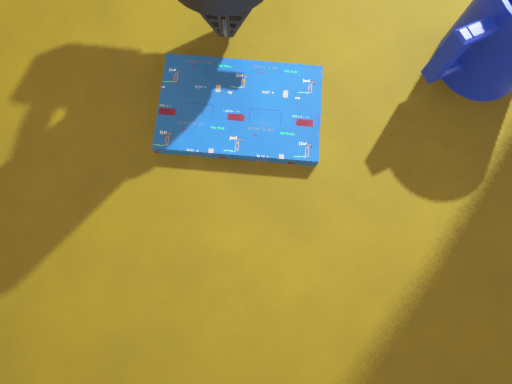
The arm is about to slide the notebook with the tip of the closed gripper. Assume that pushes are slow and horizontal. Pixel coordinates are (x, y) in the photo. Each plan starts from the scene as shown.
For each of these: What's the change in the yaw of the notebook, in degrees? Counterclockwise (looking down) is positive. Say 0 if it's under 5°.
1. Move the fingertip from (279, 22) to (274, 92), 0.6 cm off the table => -15
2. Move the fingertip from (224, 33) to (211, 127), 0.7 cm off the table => 32
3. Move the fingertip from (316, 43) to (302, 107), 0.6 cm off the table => -24
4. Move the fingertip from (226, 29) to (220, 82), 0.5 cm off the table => 8
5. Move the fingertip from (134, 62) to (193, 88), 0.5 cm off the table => 0
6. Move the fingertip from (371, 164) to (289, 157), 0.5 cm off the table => -9
